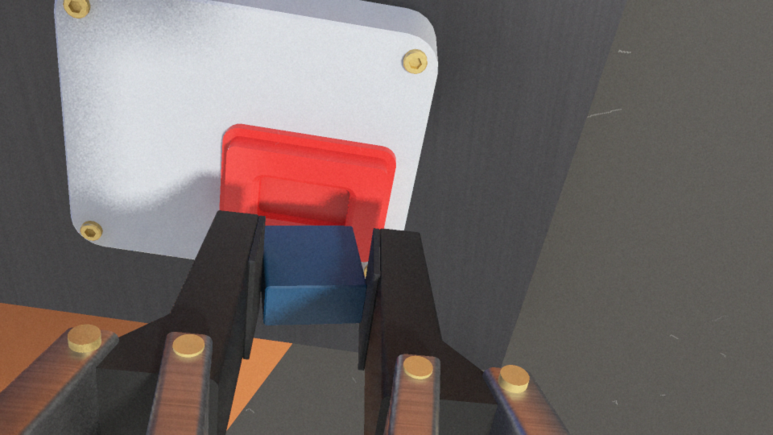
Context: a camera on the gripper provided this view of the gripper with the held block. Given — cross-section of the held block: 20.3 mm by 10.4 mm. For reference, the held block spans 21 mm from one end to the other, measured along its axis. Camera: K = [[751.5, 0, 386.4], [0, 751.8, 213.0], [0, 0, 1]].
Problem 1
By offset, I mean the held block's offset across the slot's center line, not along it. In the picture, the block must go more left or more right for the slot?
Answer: More left
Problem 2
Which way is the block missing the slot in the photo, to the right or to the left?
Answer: It's missing it to the right.
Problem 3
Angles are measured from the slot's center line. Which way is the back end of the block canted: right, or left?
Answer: It's canted right.
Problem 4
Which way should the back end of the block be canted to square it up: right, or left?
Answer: It should be canted left.
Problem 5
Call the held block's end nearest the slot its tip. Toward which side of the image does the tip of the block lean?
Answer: Left
